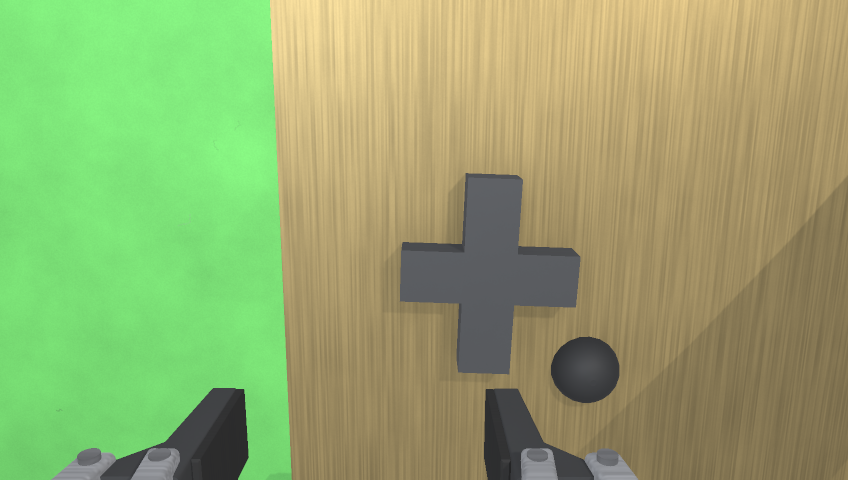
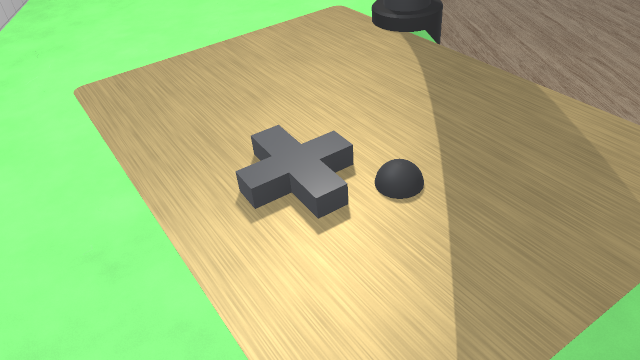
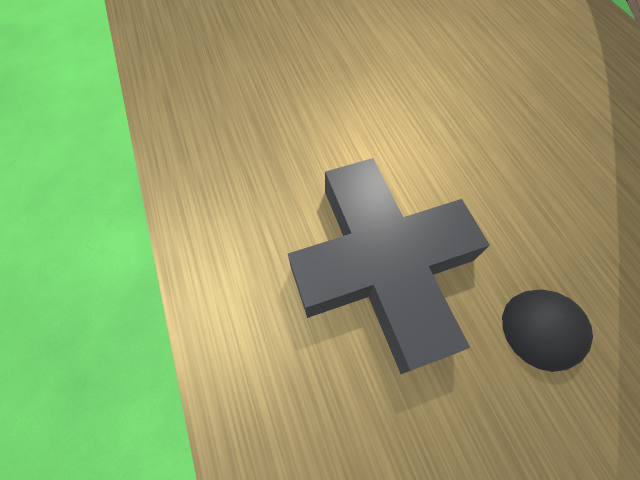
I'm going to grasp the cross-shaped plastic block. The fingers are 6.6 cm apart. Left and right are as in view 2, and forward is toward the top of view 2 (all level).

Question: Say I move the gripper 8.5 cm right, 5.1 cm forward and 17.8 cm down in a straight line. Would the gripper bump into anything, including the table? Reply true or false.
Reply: true
